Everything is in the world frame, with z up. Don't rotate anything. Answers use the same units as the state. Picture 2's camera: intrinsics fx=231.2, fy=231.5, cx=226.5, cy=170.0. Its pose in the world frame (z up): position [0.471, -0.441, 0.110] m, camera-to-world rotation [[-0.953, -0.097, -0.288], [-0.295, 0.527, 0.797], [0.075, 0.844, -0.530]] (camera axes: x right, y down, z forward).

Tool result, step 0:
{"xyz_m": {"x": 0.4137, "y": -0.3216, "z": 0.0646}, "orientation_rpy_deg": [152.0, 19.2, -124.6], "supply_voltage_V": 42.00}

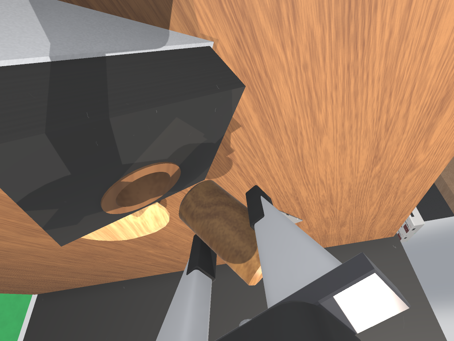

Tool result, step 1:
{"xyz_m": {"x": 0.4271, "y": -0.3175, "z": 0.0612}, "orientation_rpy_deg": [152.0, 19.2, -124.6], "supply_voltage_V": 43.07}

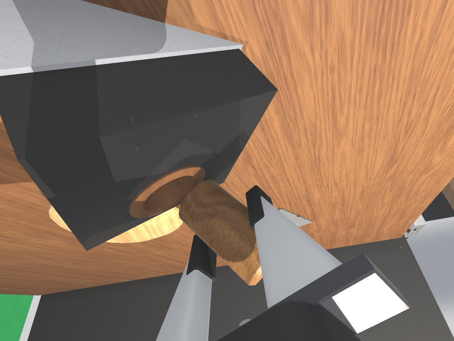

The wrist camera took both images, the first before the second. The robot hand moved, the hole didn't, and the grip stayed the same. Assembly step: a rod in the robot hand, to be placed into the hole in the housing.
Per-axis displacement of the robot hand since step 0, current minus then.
{"x": 0.0134, "y": 0.0041, "z": -0.0034}
